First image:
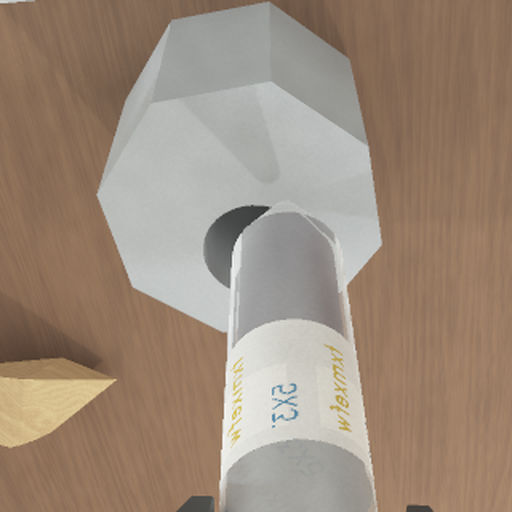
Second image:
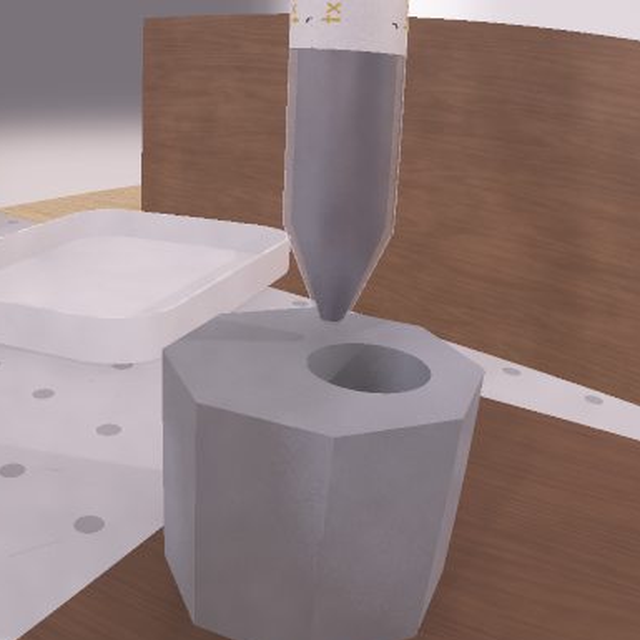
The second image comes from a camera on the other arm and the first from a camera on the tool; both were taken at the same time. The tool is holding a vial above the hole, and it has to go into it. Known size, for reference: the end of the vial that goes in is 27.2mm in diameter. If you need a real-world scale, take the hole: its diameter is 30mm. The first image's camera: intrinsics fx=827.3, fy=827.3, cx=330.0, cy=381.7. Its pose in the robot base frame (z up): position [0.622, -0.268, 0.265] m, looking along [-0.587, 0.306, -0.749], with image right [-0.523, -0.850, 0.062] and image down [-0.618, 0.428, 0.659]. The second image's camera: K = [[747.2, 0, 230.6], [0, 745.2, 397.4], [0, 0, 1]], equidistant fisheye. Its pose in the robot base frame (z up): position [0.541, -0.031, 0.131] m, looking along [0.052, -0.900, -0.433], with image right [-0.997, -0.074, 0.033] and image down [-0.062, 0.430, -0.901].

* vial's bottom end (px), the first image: (285, 212)
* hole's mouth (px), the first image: (256, 252)
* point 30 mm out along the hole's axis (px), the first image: (255, 315)
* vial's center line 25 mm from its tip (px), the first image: (287, 262)
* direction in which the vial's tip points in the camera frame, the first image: [-0.06, -0.65, 0.76]
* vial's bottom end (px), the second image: (331, 320)
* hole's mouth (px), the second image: (368, 366)
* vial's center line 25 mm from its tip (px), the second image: (338, 224)
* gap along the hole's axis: 5.3 mm
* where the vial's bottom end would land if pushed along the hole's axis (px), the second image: (329, 340)
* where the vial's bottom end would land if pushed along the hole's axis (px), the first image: (285, 202)
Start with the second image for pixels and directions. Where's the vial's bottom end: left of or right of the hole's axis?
left
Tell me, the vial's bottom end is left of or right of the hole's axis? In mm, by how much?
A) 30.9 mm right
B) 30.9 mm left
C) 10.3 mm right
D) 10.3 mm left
D
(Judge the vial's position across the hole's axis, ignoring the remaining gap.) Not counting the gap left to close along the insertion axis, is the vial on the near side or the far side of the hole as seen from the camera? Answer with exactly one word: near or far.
far
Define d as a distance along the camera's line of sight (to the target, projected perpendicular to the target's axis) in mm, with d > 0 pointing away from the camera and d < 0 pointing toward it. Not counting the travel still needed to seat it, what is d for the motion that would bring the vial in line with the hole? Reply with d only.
-14.6
